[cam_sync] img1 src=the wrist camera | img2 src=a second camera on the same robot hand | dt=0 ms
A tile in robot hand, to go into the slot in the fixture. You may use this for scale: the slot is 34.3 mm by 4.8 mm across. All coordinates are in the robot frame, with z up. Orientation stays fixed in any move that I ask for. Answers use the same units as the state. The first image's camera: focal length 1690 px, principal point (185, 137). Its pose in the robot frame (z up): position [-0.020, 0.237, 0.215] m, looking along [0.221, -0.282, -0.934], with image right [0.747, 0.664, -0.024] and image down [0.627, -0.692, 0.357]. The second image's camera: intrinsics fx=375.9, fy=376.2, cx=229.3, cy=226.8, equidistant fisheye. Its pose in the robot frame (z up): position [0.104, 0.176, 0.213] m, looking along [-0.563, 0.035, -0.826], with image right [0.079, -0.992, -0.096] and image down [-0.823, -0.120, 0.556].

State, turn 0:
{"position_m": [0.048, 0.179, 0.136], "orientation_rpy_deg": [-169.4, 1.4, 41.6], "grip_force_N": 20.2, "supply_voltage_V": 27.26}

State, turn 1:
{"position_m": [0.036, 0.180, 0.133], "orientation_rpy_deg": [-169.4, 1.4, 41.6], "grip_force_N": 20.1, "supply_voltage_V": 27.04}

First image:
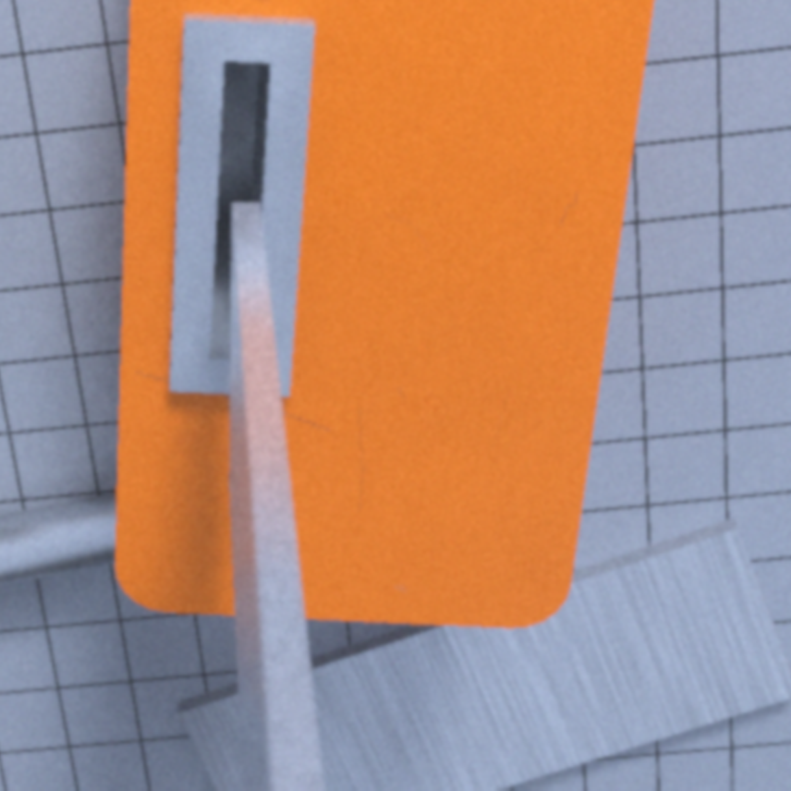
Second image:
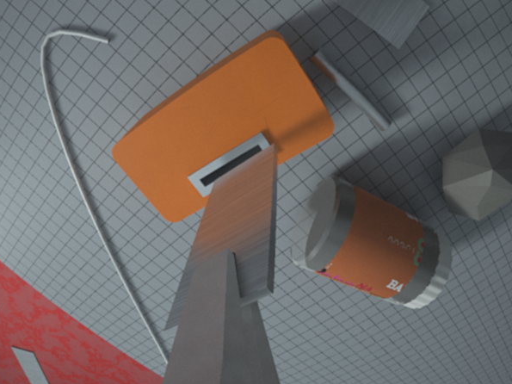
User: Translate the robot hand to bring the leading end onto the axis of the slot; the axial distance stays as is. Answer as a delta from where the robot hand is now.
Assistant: [-0.007, 0.007, 0.000]

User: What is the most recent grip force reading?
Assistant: 20.1 N

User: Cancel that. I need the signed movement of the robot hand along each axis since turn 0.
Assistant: [-0.012, 0.001, -0.003]
